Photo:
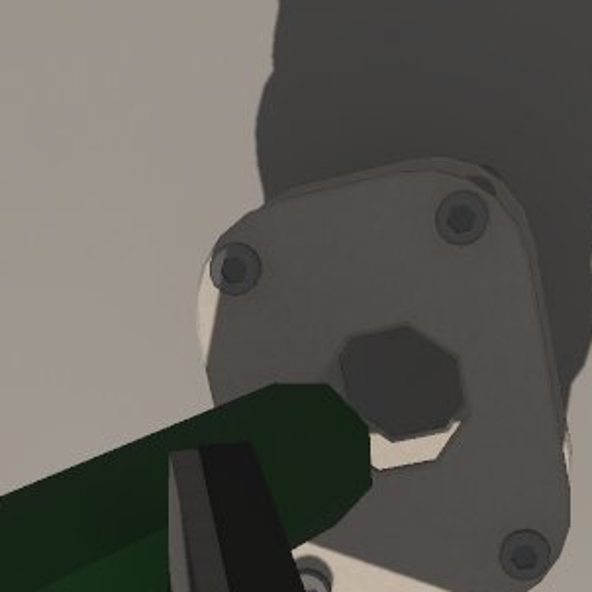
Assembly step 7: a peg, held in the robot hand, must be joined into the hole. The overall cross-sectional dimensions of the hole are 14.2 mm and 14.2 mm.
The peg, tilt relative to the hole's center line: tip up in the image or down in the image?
Up
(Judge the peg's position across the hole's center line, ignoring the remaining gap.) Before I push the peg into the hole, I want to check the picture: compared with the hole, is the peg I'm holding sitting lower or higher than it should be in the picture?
lower
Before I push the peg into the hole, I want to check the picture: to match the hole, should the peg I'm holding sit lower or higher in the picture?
higher
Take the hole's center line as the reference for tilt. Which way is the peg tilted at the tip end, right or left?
Right
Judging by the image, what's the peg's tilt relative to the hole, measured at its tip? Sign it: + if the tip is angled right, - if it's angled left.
18°
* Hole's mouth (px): [391, 401]
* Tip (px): [305, 454]
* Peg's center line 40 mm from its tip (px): [87, 561]
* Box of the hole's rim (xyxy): [319, 328, 464, 472]
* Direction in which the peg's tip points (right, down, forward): [0.52, -0.32, 0.79]
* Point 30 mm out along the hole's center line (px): [359, 466]
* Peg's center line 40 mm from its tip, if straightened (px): [237, 563]
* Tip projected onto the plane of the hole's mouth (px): [320, 430]
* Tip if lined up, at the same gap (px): [380, 424]
